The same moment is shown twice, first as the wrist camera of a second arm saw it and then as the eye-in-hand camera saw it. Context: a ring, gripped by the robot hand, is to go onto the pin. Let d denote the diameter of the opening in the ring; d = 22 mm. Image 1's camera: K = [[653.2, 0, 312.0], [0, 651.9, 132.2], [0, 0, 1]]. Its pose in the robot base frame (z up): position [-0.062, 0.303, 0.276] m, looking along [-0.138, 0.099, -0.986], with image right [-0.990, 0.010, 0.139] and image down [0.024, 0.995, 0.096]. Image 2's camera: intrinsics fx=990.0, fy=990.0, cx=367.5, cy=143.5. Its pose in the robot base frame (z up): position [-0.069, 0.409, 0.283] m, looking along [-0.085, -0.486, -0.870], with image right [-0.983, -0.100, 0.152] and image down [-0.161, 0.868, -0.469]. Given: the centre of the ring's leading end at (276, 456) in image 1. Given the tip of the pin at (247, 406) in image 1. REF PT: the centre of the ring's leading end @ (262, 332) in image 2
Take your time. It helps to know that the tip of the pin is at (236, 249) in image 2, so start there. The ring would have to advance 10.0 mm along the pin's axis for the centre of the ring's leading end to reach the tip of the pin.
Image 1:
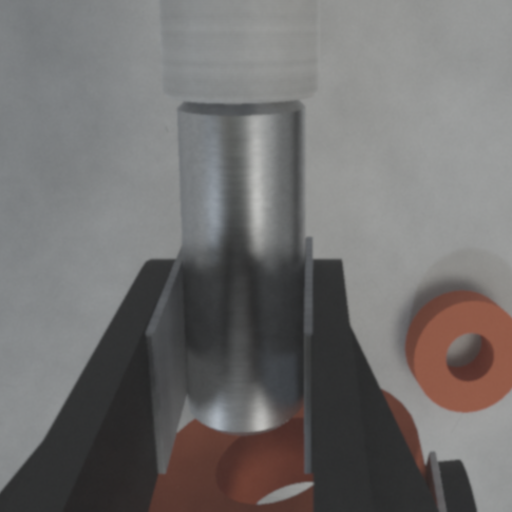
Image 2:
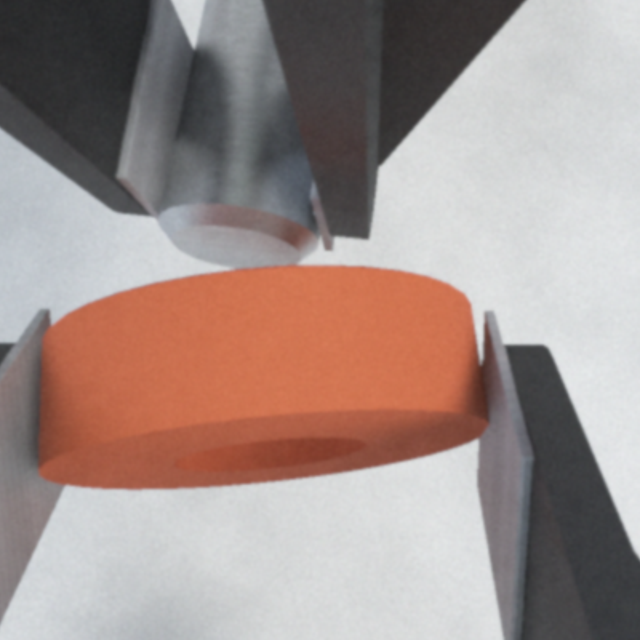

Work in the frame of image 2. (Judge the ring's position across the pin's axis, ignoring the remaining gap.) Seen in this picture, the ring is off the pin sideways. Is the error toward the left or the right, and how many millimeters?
Toward the right, 4.9 mm

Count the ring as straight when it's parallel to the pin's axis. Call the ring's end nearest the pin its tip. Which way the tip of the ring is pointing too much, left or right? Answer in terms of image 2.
It points too much to the left.

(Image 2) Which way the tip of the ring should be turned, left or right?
It should be turned to the right.
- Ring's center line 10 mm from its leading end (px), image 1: (289, 505)
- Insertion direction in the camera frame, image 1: [0.00, -0.99, -0.17]
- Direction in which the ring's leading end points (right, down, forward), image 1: [-0.22, -0.96, -0.17]
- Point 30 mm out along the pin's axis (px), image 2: (191, 502)
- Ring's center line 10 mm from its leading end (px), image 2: (268, 416)
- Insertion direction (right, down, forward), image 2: [0.11, -0.90, 0.42]
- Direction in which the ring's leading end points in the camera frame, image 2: [-0.11, -0.90, 0.42]
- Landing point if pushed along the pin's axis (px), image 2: (275, 254)
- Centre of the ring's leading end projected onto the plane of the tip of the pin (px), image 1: (275, 405)
